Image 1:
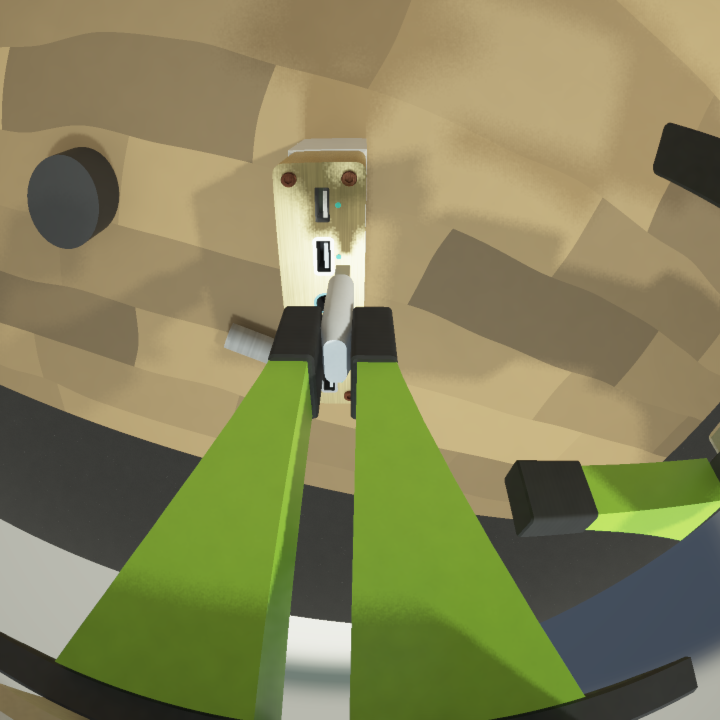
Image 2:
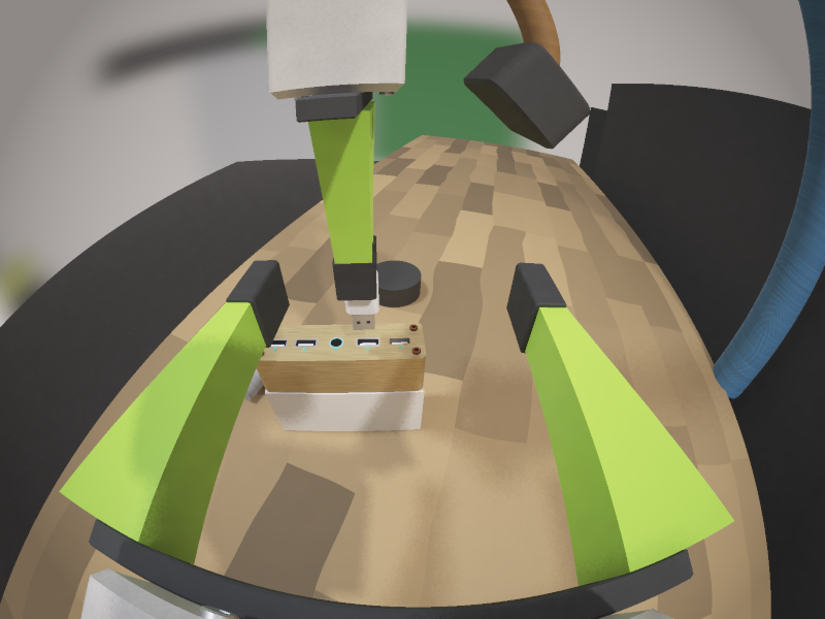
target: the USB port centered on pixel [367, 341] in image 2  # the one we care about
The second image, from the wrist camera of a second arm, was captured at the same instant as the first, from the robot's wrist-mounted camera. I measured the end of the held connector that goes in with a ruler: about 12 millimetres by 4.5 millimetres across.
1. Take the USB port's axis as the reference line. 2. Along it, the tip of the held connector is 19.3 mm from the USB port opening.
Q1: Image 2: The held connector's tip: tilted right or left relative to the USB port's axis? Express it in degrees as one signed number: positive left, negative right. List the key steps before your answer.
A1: Tip at (364, 327)
10 mm back along its center line: (363, 313)
If it were straight, that would be at (363, 313)
The difference has a component of 0.0 px left
At about 1.9 px/mm, that's 0.0 / 1.9 = 0.0 mm
Its tail end leans asin(0.0 / 10) = 0° that way
=> 0
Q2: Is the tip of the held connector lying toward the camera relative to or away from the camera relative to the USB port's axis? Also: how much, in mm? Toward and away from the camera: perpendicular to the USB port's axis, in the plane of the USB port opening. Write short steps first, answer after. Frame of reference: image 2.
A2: Image 2: tip at (364, 327), USB port at (367, 341)
Image 1: tip at (343, 282), USB port at (323, 256)
Let g be the gap along the axis, d the offset away from image 2's camera, and s the offset to the right in image 2
s ≈ -1.3 mm
In image 2 it looks 8.1 mm out along the axis: 0.7 g + 0.71 d = 8.1
In image 1 it looks 7.7 mm across the axis (right is positive): -0.95 d - 0.32 s = 7.7
Solving: g = 19.3 mm, d = -7.7 mm
=> Toward, 7.7 mm
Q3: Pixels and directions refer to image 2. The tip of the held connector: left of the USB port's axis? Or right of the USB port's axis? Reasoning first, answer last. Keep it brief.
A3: Tip at (364, 327), USB port at (367, 341)
Gap along the axis ≈ 19.3 mm
Pushed straight in, it lands at (366, 351)
Its miss has a component of 2.2 px left
Scale that way ≈ 1.68 px/mm
Offset = 2.2 / 1.68 = 1.3 mm
=> Left
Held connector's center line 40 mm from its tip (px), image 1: (335, 360)
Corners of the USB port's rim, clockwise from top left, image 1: (315, 240), (330, 240), (331, 272), (317, 272)
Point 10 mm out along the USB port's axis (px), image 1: (321, 268)
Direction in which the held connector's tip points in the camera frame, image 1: [0.01, -0.63, 0.78]
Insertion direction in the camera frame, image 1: [0.01, -0.63, 0.78]
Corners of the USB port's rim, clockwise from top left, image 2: (357, 339), (378, 338), (378, 344), (357, 345)
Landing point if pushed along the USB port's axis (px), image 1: (345, 258)
